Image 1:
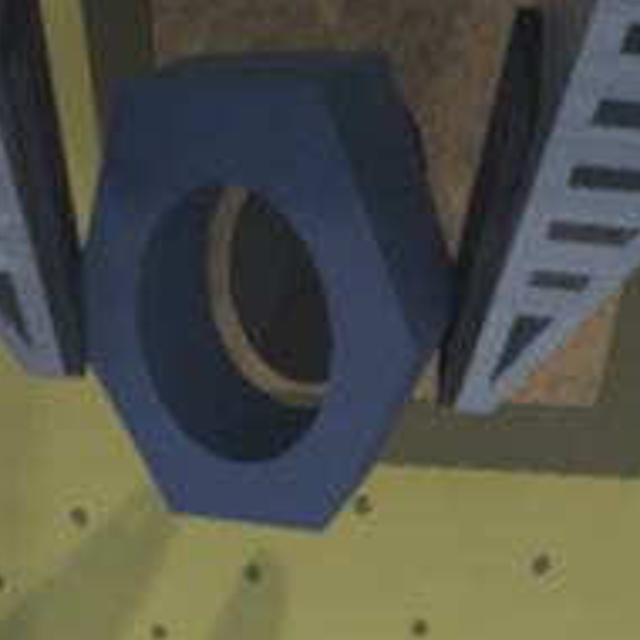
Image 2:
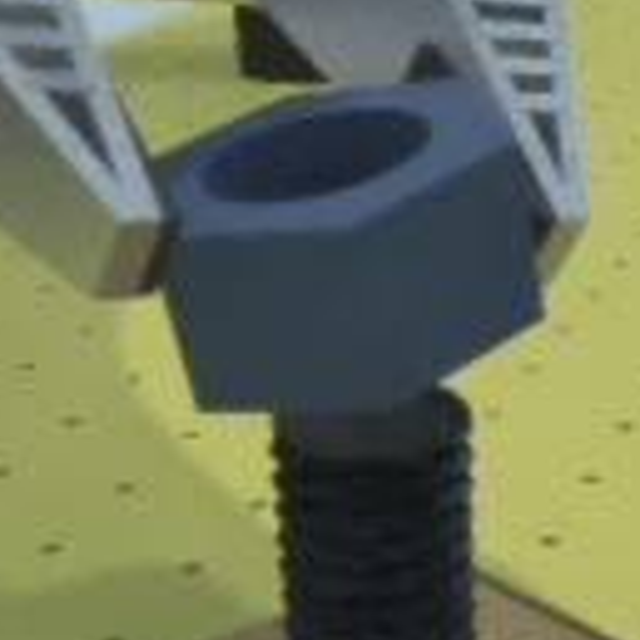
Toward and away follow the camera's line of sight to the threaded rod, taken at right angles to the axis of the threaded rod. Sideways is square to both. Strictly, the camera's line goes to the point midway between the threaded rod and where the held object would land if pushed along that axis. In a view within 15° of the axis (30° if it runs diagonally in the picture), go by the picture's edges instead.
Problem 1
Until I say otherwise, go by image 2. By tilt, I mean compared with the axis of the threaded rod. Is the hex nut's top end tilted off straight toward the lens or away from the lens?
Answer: Toward the lens, 7.2 degrees.
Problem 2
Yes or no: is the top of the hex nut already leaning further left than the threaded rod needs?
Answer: yes
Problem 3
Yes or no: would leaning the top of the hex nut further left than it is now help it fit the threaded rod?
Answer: no
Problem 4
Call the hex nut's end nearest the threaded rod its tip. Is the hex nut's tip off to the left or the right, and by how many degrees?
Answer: The right, 9.6°
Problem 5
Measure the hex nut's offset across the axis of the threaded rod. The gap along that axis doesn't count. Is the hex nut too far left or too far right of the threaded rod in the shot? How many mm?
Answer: Left, 1.0 mm
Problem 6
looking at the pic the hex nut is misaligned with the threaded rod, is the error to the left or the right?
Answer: to the left
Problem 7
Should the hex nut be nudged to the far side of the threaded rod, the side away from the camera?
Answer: No
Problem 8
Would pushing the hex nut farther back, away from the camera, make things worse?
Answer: Yes
